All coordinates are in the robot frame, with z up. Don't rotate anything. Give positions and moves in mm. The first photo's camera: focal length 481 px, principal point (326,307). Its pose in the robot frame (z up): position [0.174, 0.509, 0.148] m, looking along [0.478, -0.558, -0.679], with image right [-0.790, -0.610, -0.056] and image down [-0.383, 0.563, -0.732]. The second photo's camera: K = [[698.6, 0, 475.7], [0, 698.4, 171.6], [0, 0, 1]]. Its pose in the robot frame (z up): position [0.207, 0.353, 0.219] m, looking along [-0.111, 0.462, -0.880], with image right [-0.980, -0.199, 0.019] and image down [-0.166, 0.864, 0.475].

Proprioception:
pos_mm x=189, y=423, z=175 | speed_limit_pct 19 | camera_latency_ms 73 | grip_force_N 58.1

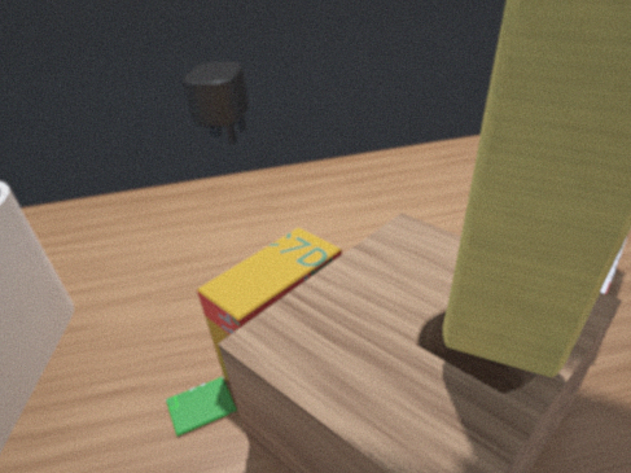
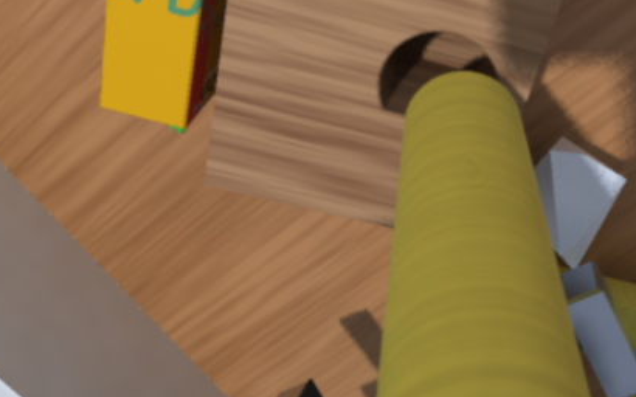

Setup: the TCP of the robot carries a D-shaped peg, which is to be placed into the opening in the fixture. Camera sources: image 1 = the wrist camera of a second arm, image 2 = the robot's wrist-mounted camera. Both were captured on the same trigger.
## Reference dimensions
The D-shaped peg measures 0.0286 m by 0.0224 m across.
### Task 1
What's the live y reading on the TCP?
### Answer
423
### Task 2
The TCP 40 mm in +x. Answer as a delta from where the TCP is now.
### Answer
x=40, y=0, z=0
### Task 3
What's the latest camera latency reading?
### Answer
73 ms
